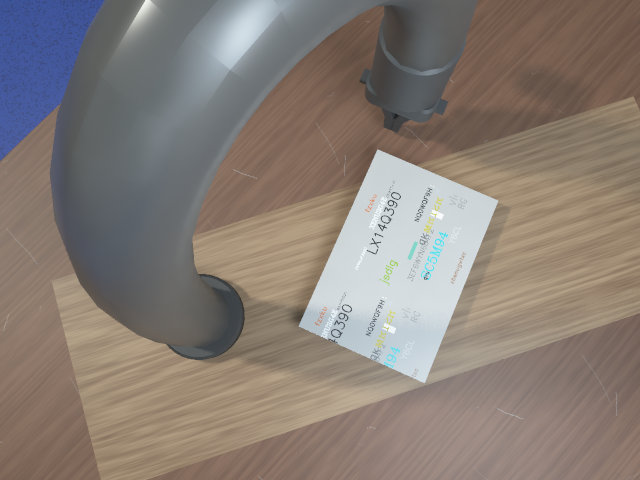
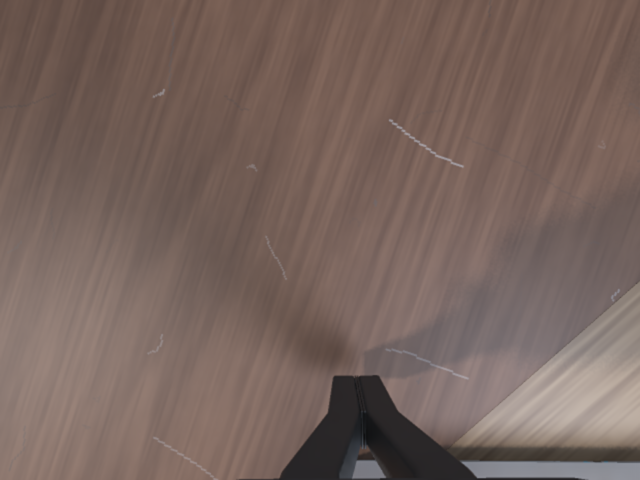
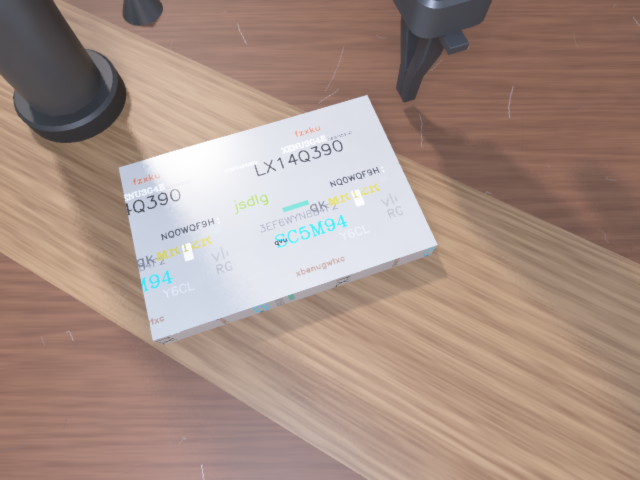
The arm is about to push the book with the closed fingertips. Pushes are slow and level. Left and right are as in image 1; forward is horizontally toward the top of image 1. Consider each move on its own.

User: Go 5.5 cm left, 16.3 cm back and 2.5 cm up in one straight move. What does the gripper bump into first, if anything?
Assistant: The book

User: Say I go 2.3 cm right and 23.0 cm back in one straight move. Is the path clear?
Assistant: No.

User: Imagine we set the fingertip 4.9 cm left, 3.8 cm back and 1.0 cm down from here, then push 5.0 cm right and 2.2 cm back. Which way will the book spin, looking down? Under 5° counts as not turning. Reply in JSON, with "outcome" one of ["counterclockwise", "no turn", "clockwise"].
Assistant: {"outcome": "clockwise"}

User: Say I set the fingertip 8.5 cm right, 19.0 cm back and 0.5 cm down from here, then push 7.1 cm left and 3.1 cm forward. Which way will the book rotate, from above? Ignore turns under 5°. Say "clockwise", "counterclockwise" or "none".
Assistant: none

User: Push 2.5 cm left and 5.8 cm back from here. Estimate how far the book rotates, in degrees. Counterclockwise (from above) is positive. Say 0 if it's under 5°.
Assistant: 7

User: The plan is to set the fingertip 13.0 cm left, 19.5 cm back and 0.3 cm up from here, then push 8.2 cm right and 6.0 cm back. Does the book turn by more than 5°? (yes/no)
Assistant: yes
